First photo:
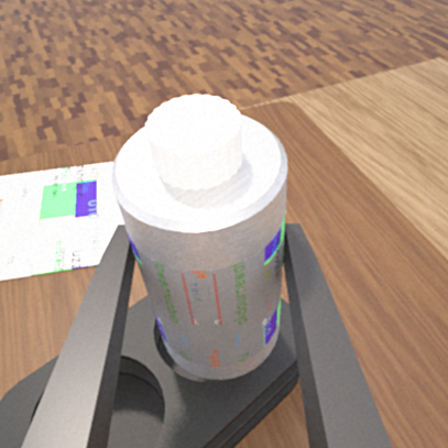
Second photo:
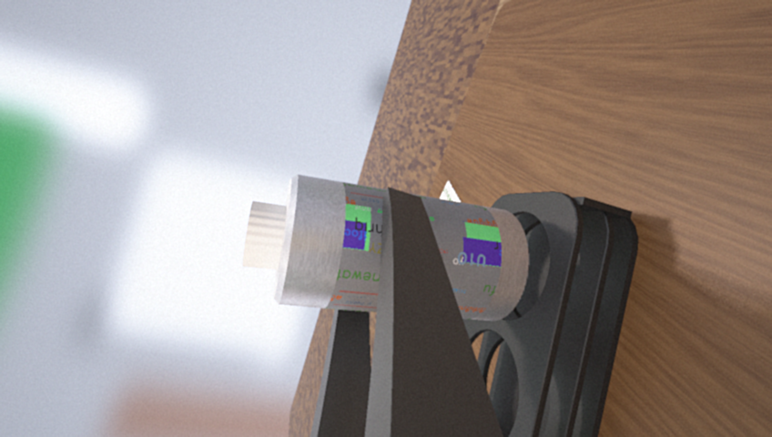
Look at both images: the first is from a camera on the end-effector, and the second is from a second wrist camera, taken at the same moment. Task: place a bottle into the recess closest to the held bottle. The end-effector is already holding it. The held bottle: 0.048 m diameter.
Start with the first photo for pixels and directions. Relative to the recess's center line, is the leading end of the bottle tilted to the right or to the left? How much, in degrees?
3° right
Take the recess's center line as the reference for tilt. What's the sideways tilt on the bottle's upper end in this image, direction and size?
Left, 3°
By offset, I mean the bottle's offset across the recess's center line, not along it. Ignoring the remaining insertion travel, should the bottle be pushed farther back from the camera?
Yes.
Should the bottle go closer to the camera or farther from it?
Farther
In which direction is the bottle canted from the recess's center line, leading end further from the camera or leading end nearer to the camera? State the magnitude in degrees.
4° further
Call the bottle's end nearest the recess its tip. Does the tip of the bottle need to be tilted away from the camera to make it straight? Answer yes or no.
no
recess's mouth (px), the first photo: [211, 327]
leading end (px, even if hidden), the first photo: [220, 324]
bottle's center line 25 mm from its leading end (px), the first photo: [216, 291]
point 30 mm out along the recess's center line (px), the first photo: [209, 285]
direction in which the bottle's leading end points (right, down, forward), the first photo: [0.06, 0.68, 0.73]
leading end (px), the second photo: [496, 264]
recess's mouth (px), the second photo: [511, 264]
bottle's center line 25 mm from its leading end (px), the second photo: [444, 257]
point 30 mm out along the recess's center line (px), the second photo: [453, 251]
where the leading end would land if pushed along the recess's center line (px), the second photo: [520, 269]
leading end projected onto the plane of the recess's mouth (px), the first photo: [221, 340]
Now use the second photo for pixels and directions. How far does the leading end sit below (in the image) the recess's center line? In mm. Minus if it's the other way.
1
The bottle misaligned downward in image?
Yes
